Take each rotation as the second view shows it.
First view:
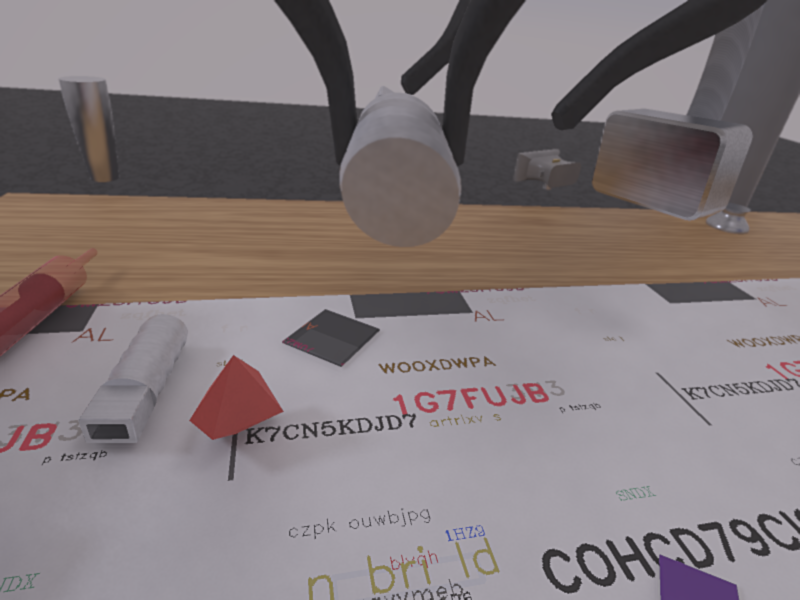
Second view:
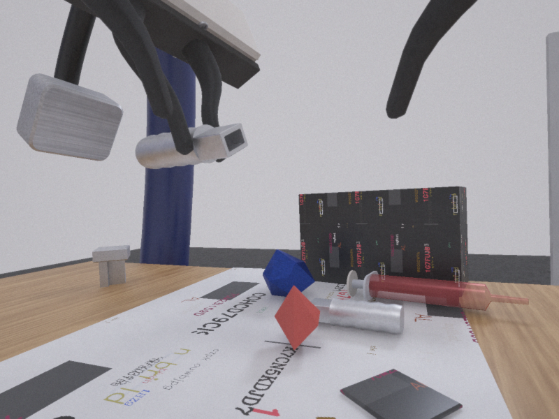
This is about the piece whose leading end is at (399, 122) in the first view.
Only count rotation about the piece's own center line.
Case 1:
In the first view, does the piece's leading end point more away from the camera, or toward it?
away
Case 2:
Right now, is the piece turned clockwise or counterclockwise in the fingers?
counterclockwise
